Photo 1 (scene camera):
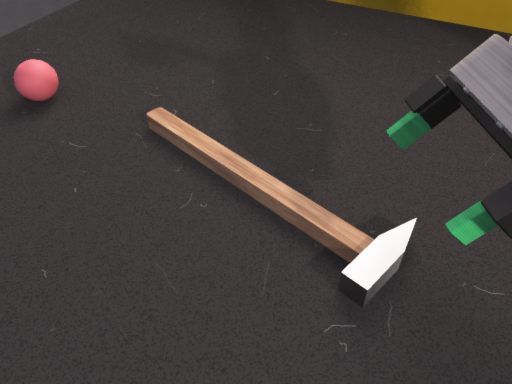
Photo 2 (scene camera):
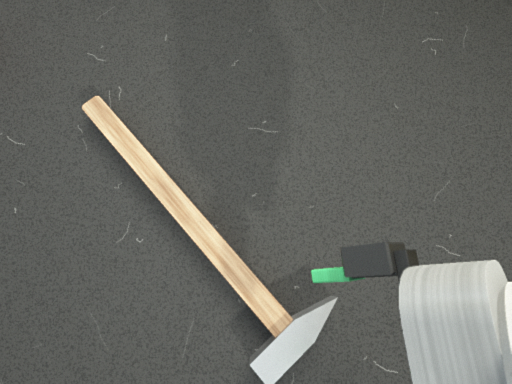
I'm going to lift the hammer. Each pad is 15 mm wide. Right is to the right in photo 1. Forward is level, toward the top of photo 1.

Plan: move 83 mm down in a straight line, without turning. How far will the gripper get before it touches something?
About 74 mm
